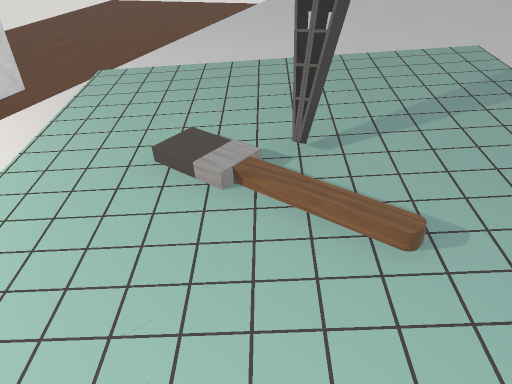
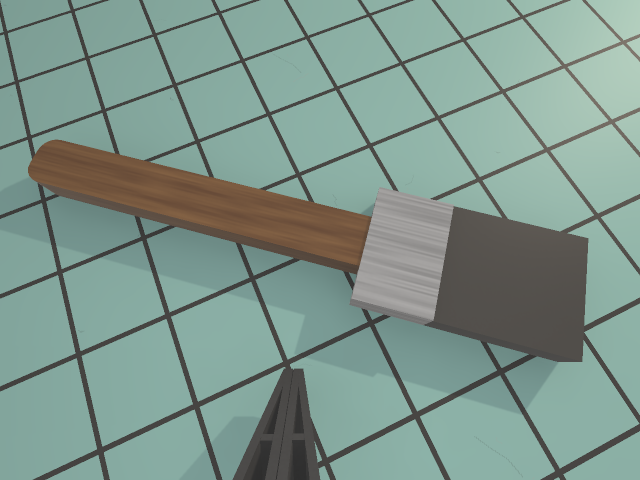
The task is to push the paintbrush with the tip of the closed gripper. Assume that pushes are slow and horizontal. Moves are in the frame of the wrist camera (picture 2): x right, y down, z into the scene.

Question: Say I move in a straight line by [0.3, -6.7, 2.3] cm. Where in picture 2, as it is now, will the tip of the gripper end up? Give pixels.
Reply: [306, 183]

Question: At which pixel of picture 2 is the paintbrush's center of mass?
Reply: [339, 239]

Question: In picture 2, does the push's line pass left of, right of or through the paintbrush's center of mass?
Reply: Left of it

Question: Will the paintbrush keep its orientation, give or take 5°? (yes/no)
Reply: no
